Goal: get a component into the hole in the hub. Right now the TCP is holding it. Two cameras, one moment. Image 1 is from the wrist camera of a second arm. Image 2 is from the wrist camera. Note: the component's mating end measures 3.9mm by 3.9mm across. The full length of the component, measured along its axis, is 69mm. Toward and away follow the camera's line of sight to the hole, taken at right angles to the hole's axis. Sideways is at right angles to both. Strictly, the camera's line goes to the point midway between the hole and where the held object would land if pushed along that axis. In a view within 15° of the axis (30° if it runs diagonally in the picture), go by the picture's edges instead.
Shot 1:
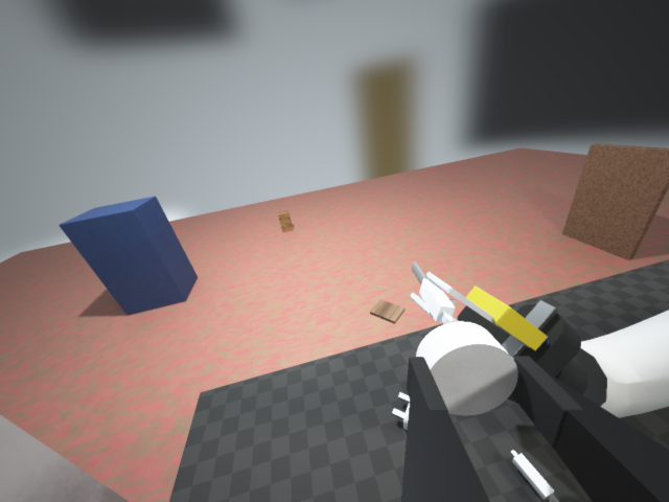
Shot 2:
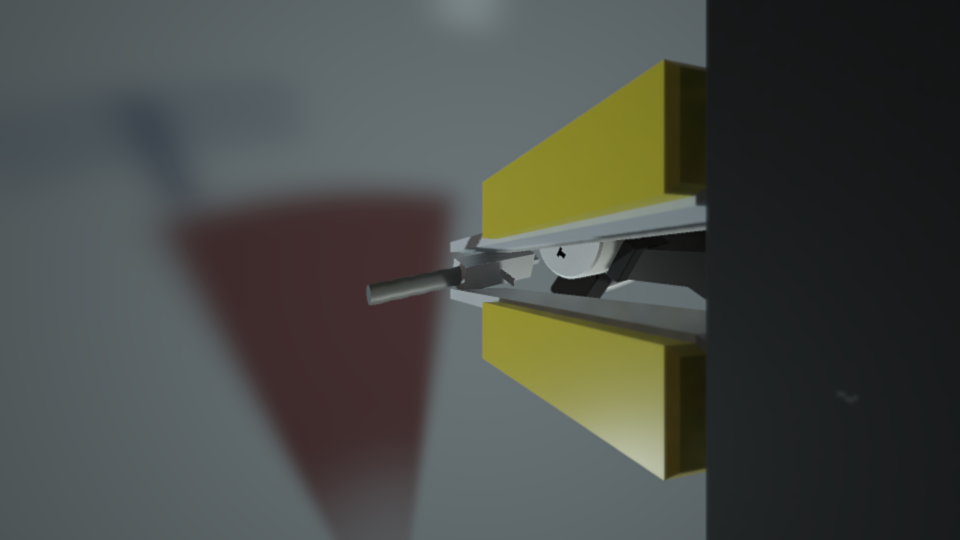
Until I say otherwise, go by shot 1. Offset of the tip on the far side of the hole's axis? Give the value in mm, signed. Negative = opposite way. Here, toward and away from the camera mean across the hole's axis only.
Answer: 0.7

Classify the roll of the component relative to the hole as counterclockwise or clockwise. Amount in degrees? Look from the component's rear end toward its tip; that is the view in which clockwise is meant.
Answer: Hard to tell from this view: somewhere between 4° clockwise and 29° counterclockwise. I'd look again from closer, or from another side.

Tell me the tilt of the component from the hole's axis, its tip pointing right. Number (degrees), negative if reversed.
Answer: -2

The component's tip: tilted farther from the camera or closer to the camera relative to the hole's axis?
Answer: Farther

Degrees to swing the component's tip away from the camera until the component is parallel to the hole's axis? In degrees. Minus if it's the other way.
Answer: -3
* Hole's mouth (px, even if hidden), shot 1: [460, 340]
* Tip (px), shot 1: [449, 321]
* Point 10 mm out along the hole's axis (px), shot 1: [451, 327]
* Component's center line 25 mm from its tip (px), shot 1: [433, 296]
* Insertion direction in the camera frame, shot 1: [-0.02, 0.31, -0.95]
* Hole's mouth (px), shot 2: [561, 253]
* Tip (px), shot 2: [537, 258]
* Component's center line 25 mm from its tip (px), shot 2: [486, 269]
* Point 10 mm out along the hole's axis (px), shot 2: [544, 256]
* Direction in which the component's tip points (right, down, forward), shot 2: [0.82, -0.18, 0.54]
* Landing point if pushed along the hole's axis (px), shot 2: [563, 255]
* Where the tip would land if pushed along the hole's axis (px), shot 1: [463, 340]

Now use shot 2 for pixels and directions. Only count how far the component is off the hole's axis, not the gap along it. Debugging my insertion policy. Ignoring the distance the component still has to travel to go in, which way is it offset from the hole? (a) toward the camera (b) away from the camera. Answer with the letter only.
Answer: a
